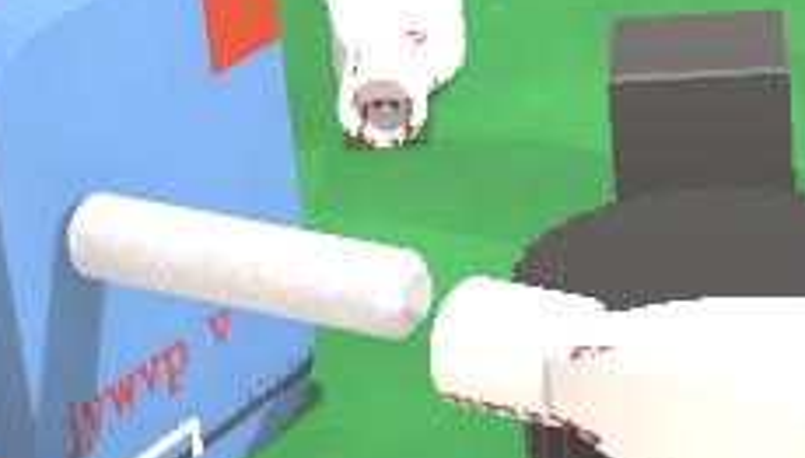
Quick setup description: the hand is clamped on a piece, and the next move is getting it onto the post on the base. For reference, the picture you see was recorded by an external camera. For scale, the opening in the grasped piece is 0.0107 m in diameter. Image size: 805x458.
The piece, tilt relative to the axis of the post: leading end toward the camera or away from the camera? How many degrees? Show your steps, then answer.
Leading end at [467, 340]
30 mm back along its center line: [697, 388]
If it were straight, that would be at [705, 388]
The difference has a component of 7.2 px toward the camera
At about 4.17 px/mm, that's 7.2 / 4.17 = 1.7 mm
Its tail end leans asin(1.7 / 30) = 3° that way, so its leading end points away from the camera
=> Away, 3°
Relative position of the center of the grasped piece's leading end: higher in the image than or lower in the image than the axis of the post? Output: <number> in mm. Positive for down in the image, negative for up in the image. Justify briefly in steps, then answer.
Leading end at [467, 340], post at [417, 297]
Gap along the axis ≈ 8.5 mm
Pushed straight on, it lands at [403, 327]
Its miss has a component of 32.0 px down in the image
Scale that way ≈ 8.87 px/mm
Offset = 32.0 / 8.87 = 3.6 mm
=> 3.6
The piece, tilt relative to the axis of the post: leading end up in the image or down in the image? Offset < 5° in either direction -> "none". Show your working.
Leading end at [467, 340]
30 mm back along its center line: [697, 388]
If it were straight, that would be at [705, 388]
The difference has a component of 1.9 px down in the image
At about 9.44 px/mm, that's 1.9 / 9.44 = 0.2 mm
Its tail end leans asin(0.2 / 30) = 0° that way
=> none
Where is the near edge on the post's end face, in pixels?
[402, 294]
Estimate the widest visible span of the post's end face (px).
56 px
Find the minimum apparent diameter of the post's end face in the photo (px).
29 px
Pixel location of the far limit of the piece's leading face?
[501, 346]
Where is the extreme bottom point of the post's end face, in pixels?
[411, 325]
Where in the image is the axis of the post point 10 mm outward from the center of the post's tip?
[492, 312]
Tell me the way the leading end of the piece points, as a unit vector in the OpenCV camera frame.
[-0.83, -0.17, 0.54]
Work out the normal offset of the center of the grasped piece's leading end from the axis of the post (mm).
4.0 mm
